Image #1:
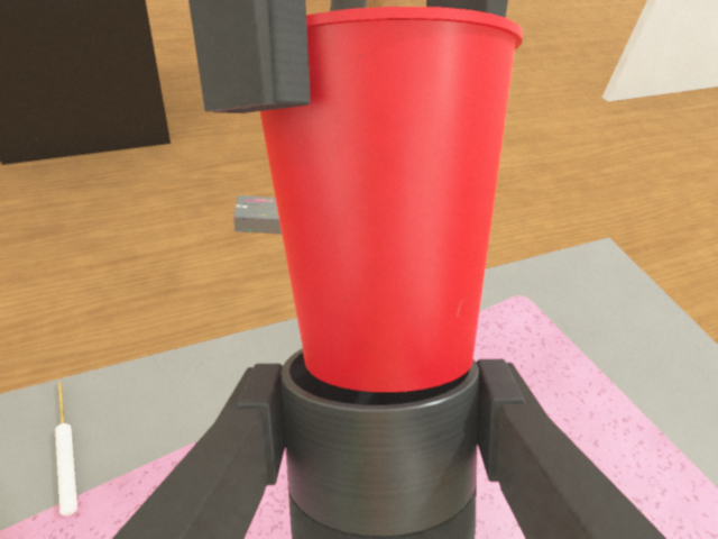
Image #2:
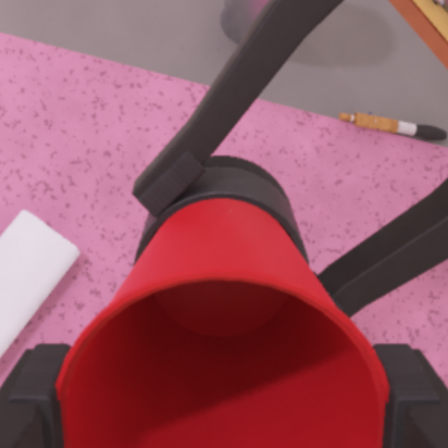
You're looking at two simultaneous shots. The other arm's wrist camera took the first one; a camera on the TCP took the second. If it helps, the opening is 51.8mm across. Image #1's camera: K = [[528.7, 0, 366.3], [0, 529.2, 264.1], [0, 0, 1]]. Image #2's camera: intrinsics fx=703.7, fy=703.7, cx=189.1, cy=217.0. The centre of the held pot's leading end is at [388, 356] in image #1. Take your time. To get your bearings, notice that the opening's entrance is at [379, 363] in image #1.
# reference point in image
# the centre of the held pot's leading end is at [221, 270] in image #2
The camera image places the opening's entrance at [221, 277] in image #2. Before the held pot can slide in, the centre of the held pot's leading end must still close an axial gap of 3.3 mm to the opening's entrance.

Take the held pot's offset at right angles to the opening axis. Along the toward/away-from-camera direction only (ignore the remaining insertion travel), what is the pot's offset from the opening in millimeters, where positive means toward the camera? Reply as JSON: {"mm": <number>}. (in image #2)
{"mm": 4}
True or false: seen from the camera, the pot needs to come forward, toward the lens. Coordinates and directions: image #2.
False
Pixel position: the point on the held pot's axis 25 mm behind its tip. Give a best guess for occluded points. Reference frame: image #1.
[386, 269]
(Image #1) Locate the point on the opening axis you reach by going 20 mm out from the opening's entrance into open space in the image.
[377, 297]
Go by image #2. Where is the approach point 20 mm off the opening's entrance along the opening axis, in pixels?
[221, 303]
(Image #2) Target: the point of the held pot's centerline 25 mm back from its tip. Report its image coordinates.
[221, 305]
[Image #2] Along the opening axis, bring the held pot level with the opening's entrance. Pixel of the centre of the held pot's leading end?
[221, 266]
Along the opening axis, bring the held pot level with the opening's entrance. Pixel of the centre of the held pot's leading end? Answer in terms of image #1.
[388, 367]
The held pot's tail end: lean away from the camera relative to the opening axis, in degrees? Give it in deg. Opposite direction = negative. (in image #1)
1
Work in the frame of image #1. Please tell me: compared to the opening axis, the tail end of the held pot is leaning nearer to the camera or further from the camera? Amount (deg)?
1 degree further
